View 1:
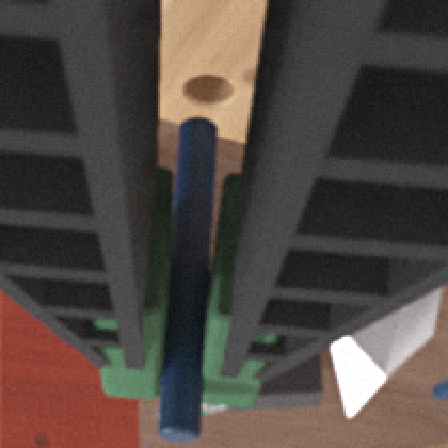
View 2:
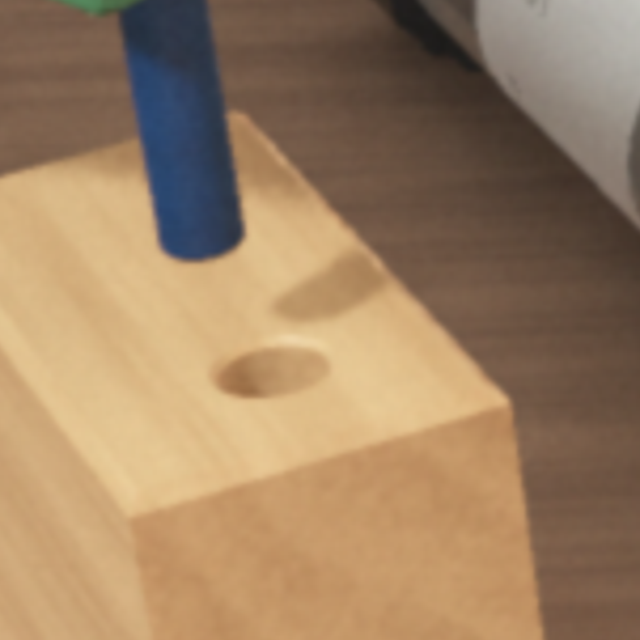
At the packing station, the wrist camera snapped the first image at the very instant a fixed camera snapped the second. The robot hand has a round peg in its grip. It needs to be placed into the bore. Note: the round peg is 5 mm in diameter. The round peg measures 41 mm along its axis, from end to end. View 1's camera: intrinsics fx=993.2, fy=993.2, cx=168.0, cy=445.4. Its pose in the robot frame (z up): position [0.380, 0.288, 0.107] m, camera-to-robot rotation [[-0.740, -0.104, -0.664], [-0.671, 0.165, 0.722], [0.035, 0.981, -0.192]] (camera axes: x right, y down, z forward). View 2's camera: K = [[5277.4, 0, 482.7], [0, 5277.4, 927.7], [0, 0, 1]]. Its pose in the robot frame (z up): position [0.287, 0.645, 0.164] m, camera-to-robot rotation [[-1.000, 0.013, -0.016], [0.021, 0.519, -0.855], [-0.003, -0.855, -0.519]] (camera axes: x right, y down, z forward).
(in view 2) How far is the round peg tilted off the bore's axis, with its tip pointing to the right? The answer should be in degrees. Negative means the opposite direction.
0
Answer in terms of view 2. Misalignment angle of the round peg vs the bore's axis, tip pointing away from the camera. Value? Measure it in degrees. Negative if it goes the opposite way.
-2
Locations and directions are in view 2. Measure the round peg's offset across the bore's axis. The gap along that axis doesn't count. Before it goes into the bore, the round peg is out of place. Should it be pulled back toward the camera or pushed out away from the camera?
Pulled back
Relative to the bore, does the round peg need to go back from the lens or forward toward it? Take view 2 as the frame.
Forward toward the lens, 2.0 mm.
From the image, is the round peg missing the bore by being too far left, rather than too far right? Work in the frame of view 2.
Yes
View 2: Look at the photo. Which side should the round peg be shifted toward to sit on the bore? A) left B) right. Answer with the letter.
B
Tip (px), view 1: (198, 125)
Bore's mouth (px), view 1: (209, 91)
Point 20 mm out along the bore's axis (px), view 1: (197, 230)
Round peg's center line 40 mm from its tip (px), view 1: (179, 426)
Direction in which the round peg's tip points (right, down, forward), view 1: [0.06, -0.96, 0.27]
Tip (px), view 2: (203, 246)
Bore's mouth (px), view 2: (272, 366)
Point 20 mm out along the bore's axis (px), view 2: (219, 44)
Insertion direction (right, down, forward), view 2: [0.12, 0.82, 0.56]
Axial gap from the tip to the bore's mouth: 7.2 mm
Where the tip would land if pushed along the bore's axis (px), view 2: (223, 358)
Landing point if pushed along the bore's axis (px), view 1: (203, 76)
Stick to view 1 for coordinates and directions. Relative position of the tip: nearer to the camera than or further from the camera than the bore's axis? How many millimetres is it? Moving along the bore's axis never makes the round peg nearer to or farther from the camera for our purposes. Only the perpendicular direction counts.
Nearer, 3.2 mm
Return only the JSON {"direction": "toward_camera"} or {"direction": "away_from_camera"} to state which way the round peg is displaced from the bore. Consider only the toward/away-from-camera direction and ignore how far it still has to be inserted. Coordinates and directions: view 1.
{"direction": "toward_camera"}
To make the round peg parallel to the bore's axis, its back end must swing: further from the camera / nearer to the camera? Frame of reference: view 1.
Further
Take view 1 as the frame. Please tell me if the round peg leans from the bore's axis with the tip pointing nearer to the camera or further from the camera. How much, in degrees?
Further, 2 degrees
